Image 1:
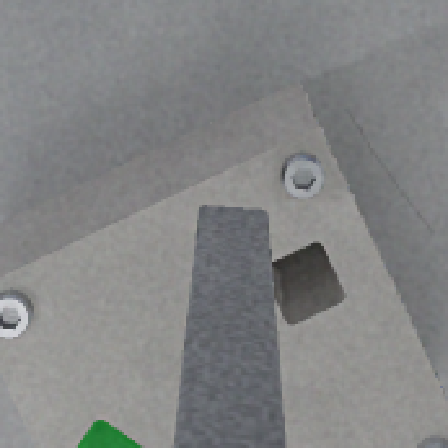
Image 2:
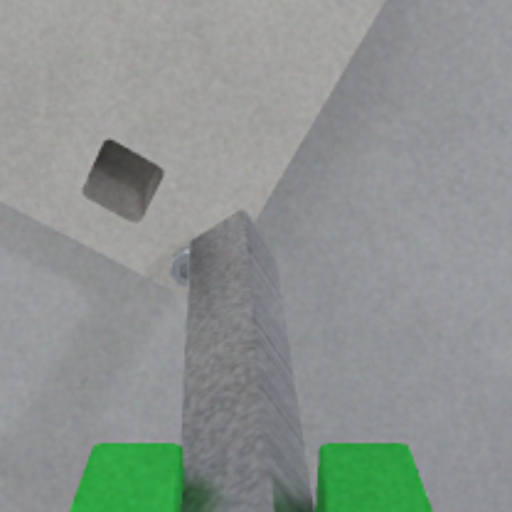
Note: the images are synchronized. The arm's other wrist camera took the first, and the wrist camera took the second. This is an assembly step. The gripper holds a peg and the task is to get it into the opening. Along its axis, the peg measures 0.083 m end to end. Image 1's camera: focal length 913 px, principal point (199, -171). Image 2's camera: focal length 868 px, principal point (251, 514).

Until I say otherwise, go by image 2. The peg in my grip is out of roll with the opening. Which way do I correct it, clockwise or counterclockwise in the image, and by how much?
Counterclockwise, by 28°.
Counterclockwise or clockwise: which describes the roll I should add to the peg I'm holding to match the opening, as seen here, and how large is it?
Counterclockwise, 28°.
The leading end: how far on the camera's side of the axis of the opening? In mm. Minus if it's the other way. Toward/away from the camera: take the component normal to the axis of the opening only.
0
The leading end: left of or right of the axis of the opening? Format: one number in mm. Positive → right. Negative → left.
18
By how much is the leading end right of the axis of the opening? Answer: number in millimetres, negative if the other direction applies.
18
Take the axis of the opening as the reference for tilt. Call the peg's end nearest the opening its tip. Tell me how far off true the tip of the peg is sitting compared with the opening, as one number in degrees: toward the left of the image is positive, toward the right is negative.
2°
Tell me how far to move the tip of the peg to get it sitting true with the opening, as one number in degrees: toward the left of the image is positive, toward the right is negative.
-2°
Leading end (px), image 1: (231, 241)
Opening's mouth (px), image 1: (304, 283)
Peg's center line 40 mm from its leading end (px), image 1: (228, 430)
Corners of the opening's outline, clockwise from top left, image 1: (260, 267), (320, 239), (348, 299), (288, 327)
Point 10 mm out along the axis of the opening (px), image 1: (312, 317)
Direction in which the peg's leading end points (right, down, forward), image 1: [0.04, 0.01, 1.00]
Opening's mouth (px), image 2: (122, 182)
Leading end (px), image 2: (233, 252)
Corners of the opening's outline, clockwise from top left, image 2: (106, 136), (166, 170), (138, 226), (79, 194)
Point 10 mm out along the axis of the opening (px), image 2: (115, 206)
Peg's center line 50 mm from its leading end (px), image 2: (244, 448)
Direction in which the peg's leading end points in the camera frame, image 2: [-0.04, -0.63, 0.78]
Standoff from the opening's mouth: 16 mm
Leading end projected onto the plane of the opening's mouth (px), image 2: (234, 210)
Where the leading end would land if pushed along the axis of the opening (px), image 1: (227, 195)
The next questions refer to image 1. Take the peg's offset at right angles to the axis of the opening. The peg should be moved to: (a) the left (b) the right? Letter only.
b
